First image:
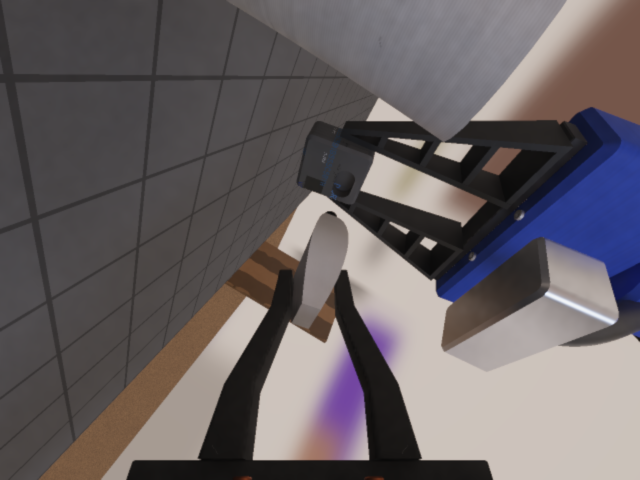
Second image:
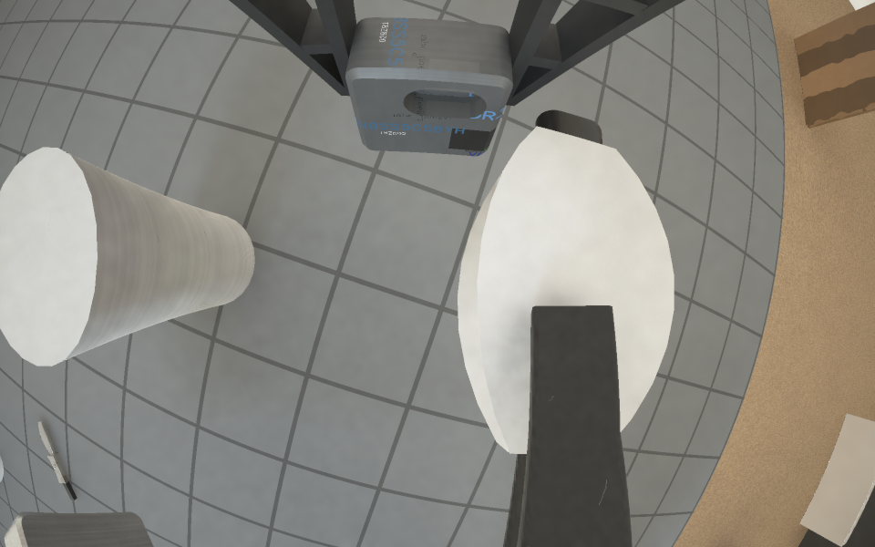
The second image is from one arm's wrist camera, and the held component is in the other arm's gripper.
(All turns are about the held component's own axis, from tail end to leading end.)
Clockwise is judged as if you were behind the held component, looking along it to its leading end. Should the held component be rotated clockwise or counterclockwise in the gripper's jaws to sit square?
counterclockwise
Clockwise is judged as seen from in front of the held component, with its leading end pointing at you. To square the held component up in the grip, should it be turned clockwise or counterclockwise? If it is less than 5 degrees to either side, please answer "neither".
clockwise
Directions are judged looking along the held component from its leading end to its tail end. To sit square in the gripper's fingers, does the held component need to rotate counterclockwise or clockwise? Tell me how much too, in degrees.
clockwise, 18 degrees
